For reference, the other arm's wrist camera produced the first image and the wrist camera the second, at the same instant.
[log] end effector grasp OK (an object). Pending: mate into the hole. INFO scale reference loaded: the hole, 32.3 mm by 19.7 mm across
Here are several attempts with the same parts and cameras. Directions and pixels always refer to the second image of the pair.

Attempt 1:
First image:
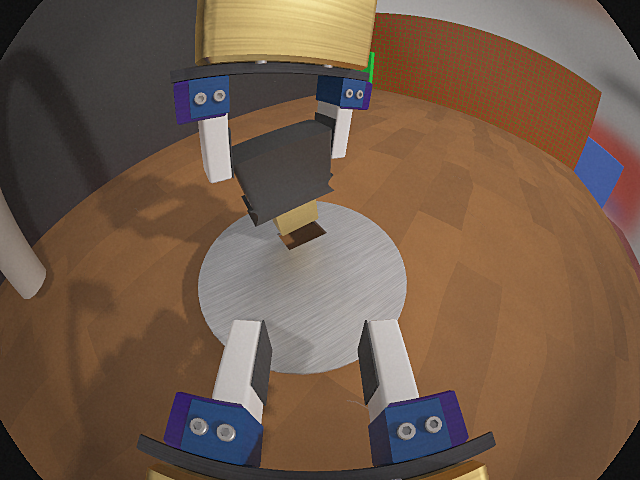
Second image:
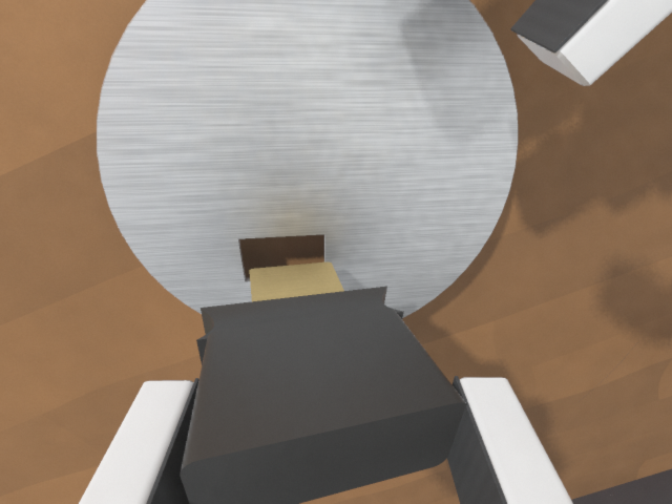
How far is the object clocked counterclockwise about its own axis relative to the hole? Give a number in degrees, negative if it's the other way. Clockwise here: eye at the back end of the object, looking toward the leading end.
-2.9
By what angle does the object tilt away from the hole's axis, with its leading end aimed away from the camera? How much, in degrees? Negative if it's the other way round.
0.8
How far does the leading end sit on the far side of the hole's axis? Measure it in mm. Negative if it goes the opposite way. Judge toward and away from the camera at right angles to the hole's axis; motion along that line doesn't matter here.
4.0
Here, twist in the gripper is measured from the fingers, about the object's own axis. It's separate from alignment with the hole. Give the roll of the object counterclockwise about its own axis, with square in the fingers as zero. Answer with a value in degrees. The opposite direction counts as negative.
-2.8
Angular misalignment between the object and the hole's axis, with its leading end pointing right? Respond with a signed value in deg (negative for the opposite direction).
-7.4
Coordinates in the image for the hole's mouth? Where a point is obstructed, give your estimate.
[283, 258]
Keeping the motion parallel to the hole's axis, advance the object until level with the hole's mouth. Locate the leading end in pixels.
[290, 267]

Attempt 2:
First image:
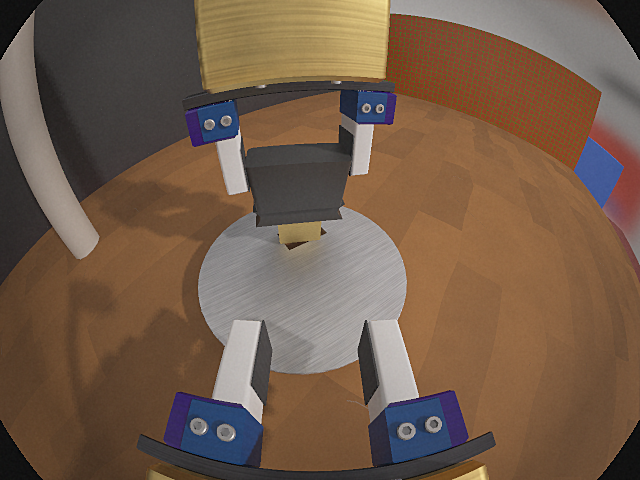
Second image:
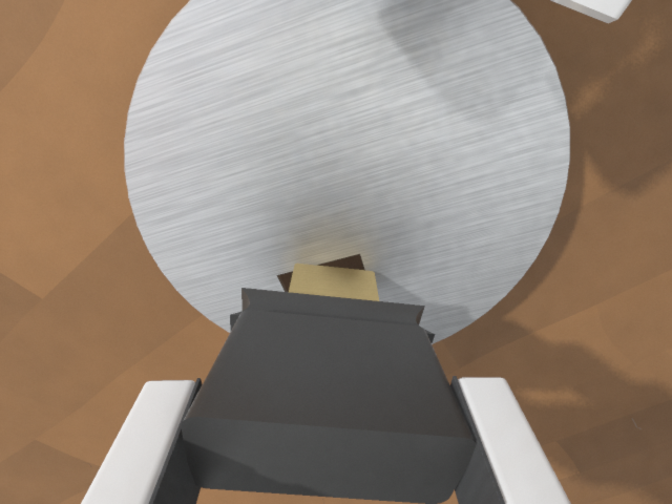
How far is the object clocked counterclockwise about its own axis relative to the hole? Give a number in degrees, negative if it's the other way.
-23.4
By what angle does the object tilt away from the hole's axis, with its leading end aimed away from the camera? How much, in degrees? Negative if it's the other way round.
2.3
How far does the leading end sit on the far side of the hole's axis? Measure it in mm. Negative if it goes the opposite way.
-0.9
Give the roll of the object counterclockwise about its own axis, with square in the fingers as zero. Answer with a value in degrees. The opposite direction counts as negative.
-6.1
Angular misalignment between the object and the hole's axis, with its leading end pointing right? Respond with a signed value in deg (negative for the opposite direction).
1.3
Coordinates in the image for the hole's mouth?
[325, 285]
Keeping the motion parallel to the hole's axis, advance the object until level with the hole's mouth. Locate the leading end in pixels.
[332, 283]

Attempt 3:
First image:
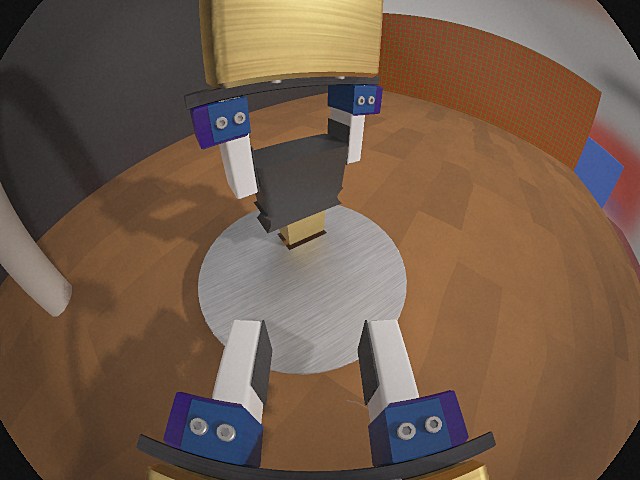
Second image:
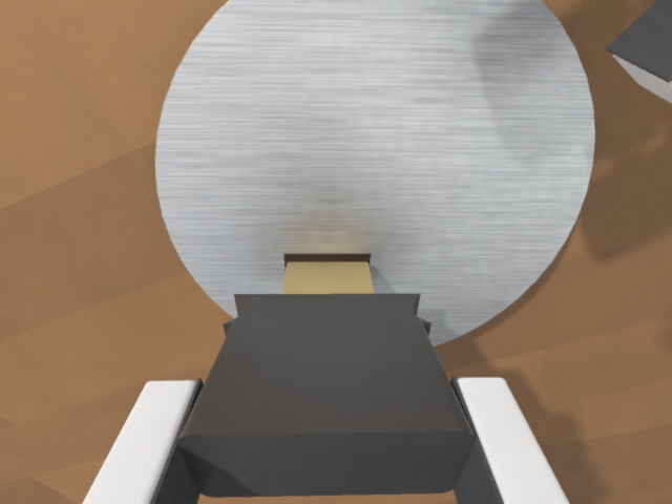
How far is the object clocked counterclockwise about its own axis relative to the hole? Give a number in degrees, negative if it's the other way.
0.0
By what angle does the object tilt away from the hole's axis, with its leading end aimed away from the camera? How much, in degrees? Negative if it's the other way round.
0.0
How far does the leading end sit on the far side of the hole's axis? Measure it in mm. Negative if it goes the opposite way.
0.0
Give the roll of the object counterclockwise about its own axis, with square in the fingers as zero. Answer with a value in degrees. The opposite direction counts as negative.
0.0
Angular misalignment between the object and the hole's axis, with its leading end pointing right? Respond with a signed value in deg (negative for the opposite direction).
0.0
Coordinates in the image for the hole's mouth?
[327, 275]
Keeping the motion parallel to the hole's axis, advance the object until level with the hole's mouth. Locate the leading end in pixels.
[327, 275]

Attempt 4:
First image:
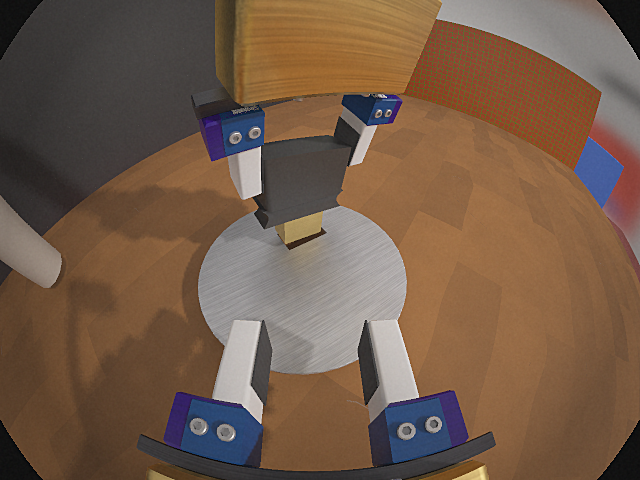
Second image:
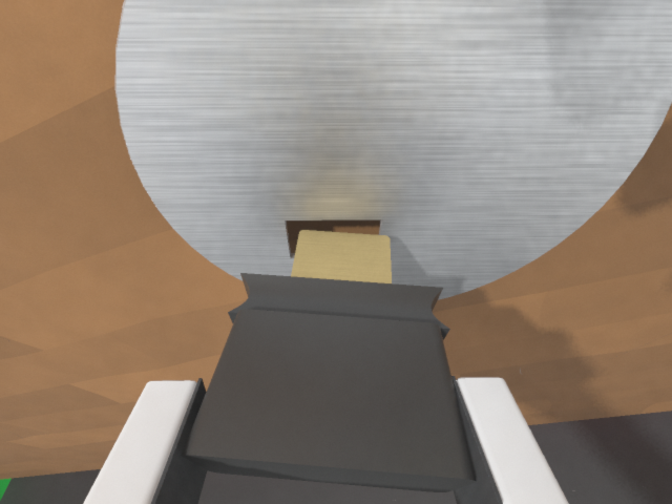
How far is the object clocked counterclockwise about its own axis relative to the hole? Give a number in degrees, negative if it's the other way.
-1.0
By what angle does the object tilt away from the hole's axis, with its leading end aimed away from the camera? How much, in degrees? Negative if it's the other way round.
-0.1
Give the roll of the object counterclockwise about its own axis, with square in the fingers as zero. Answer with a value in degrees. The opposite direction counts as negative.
-0.4
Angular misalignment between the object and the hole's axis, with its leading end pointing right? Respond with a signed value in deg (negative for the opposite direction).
5.1
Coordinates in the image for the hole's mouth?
[333, 240]
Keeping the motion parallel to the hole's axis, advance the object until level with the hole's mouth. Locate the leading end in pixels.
[343, 240]
